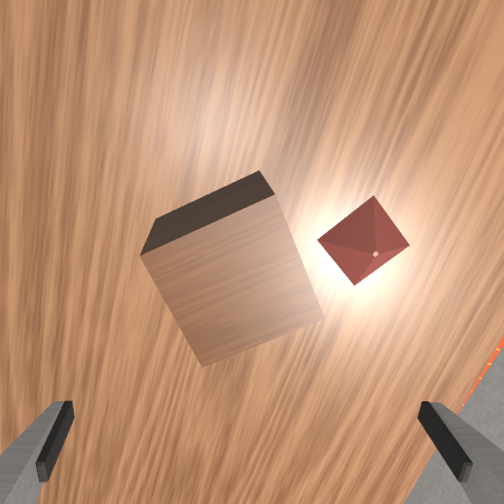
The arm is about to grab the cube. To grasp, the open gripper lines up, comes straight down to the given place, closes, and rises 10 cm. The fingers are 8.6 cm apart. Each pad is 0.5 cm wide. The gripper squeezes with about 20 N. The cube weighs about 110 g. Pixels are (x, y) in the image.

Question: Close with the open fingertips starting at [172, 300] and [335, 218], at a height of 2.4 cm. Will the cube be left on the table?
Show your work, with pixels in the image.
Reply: Way in: clear.
The fingers overlap it by 3.3 cm from their tips.
Width at the pads: 5.6 cm
Once gripped, the pads press on it head-on.
Weight: about 110 g
Center of mass: [232, 263], 0.5 cm horizontally from the middle of where it's gripped
The pads can hold that.
Answer: No.
